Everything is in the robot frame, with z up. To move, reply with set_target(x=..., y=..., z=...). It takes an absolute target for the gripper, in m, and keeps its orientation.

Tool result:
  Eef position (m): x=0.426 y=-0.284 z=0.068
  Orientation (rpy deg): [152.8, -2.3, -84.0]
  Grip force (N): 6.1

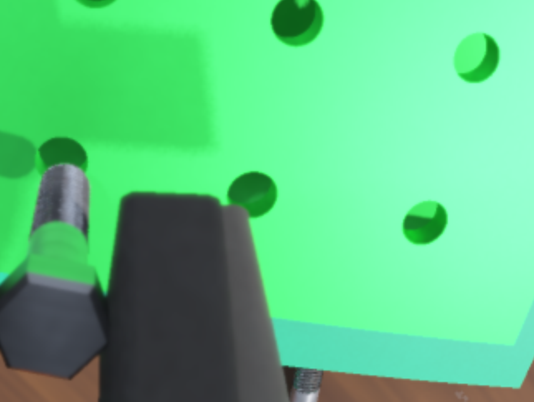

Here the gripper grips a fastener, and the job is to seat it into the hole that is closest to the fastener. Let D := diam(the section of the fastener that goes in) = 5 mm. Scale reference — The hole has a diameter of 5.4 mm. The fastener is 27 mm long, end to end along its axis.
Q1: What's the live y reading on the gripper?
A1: -0.284 m
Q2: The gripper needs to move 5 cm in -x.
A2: set_target(x=0.376, y=-0.284, z=0.068)
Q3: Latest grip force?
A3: 6.1 N
